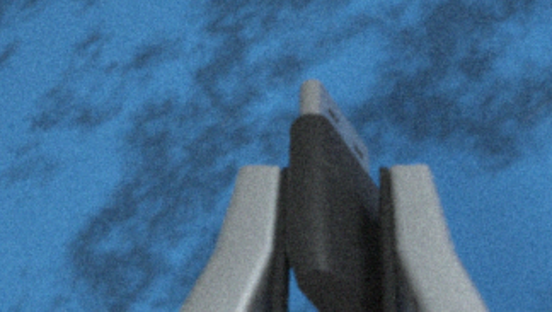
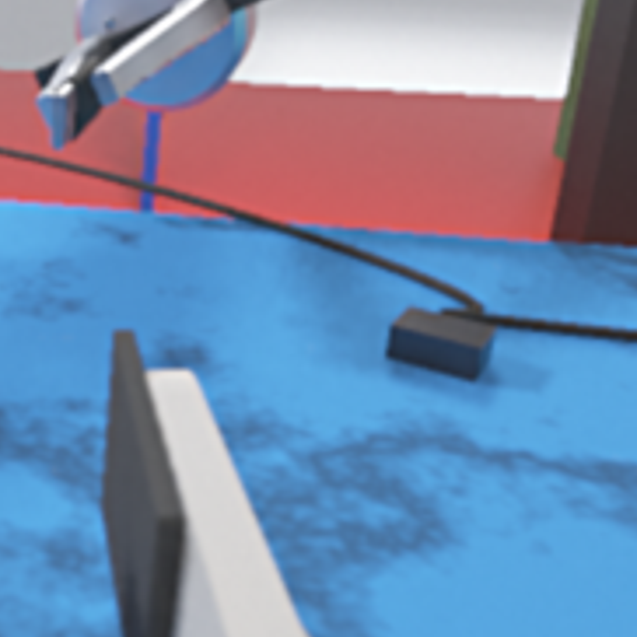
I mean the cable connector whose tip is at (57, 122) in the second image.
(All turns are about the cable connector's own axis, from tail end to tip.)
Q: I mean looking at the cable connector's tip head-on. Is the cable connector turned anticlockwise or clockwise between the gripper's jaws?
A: Clockwise
